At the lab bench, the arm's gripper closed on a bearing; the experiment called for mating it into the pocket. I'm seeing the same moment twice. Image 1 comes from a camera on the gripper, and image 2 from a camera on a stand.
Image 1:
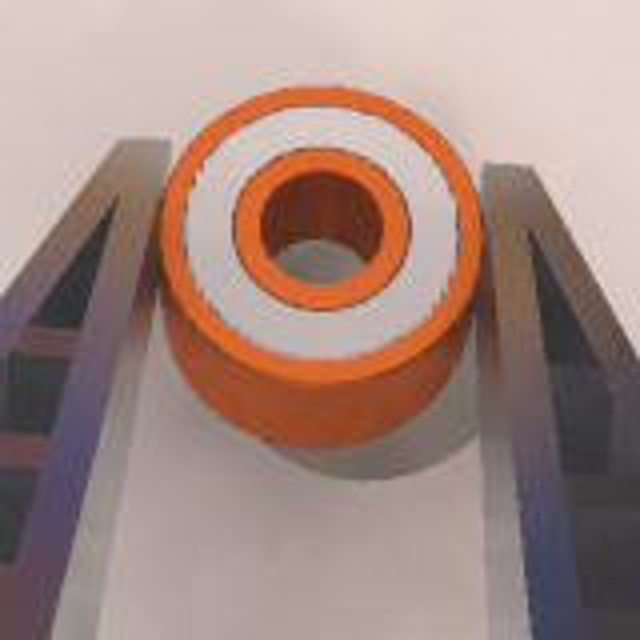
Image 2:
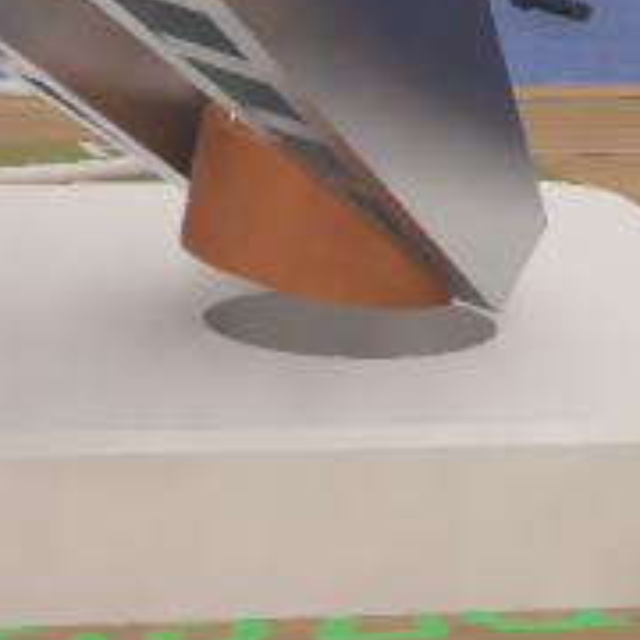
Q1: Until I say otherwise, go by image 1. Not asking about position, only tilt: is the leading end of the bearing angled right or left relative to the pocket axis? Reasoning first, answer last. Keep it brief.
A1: Leading end at (317, 294)
10 mm back along its center line: (321, 233)
If it were straight, that would be at (301, 242)
The difference has a component of 21.7 px right
At about 13.73 px/mm, that's 21.7 / 13.73 = 1.6 mm
Its back end leans asin(1.6 / 10) = 9° that way, so its leading end points left
Final answer: left
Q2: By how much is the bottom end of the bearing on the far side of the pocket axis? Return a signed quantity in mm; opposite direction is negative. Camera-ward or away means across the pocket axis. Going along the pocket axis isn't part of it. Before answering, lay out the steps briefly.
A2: Image 1: leading end at (317, 294), pocket at (369, 319)
Image 2: leading end at (318, 264), pocket at (349, 321)
Let g be the gap along the axis, d the offset away from image 1's camera, and s the offset to the right in image 1
s ≈ -3.4 mm
In image 1 it looks 2.8 mm out along the axis: 0.37 g + 0.93 d + 0.03 s = 2.8
In image 2 it looks 4.7 mm out along the axis: 0.97 g + 0.22 d - 0.07 s = 4.7
Solving: g = 4.3 mm, d = 1.4 mm
Final answer: 1.4
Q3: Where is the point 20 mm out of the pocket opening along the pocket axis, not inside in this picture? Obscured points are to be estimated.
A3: (342, 213)
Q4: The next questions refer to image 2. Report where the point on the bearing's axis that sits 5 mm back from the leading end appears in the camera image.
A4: (331, 205)
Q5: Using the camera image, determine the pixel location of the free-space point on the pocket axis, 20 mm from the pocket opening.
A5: (363, 77)
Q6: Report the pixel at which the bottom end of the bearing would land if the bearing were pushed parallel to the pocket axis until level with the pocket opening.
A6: (316, 313)
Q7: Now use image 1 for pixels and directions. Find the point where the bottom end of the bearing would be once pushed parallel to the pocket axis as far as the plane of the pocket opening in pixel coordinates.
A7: (323, 315)
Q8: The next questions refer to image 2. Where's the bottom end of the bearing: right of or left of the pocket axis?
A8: left
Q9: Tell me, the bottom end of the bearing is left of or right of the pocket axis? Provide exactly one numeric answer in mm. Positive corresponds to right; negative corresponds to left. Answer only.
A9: -2.8
